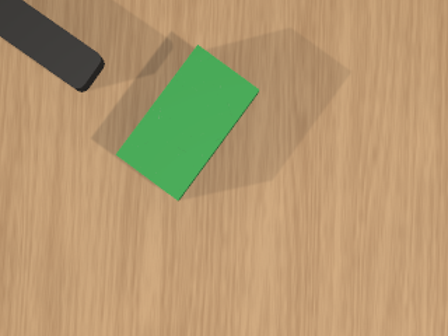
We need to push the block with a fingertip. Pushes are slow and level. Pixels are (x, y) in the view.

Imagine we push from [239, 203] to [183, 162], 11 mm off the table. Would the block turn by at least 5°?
Yes
